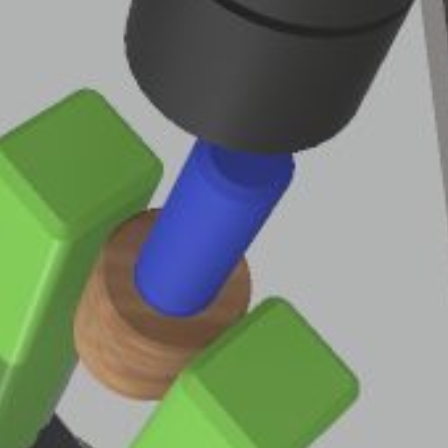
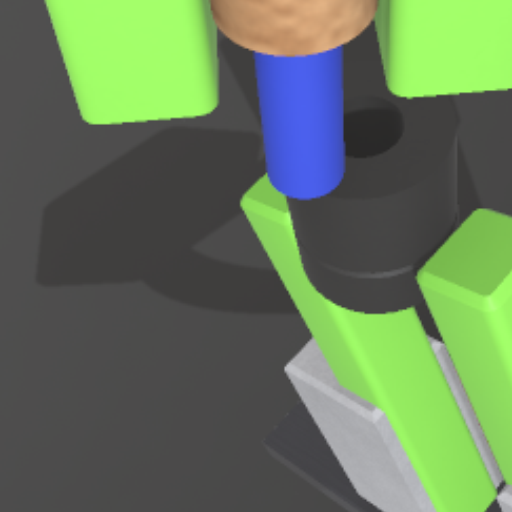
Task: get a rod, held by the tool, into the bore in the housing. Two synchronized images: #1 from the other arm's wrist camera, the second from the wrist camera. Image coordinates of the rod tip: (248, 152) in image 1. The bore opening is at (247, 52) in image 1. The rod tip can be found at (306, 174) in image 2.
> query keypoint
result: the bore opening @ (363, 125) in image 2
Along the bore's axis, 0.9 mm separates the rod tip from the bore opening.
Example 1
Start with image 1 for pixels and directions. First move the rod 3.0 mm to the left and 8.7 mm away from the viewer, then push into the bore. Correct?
No. Swing the rod's back end 4° to the right and 4° toward the viewer, pivoting on its tip. Then make that move, and guide it straight in.
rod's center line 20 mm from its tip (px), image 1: (184, 262)
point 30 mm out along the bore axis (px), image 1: (174, 242)
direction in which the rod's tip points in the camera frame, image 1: [0.31, -0.56, -0.77]
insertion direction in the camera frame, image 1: [0.27, -0.63, -0.73]
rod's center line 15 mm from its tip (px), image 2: (299, 69)
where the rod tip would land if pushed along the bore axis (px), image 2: (307, 179)
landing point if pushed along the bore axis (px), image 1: (251, 145)
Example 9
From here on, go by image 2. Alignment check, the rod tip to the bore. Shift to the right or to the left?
right
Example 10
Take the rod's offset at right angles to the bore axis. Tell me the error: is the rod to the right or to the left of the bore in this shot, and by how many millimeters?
To the left, 6.8 millimeters
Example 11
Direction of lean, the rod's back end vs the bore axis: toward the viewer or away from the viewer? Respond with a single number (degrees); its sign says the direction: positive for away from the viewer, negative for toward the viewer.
1
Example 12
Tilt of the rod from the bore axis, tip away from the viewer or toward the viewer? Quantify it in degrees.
toward, 1°
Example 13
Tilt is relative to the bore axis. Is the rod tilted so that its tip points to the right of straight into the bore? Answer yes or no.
no
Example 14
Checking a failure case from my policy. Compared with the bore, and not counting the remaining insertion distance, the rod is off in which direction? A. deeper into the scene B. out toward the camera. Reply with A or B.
B
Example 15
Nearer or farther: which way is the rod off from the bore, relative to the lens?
Nearer
